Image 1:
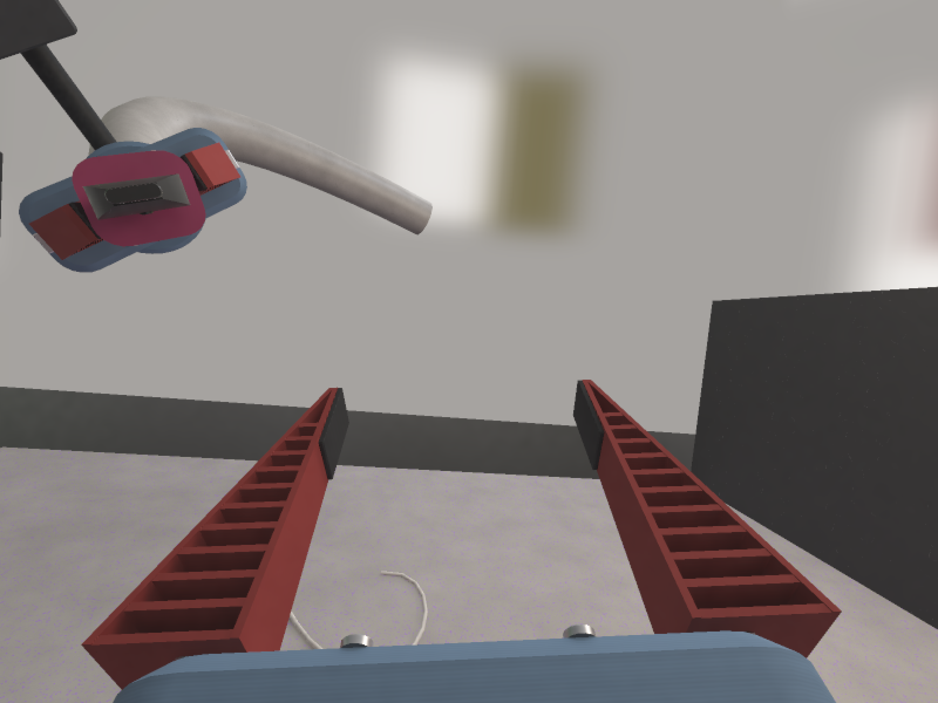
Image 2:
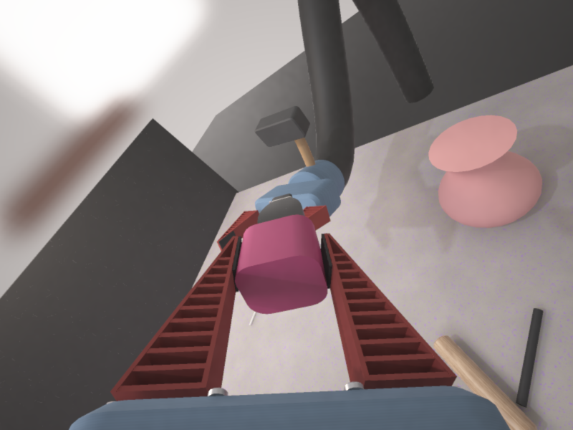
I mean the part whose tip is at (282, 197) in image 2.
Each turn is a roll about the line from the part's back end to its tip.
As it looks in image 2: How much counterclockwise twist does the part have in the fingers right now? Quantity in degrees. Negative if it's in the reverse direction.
15.6
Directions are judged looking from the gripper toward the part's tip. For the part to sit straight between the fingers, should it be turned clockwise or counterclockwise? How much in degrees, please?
Clockwise, 15.6°
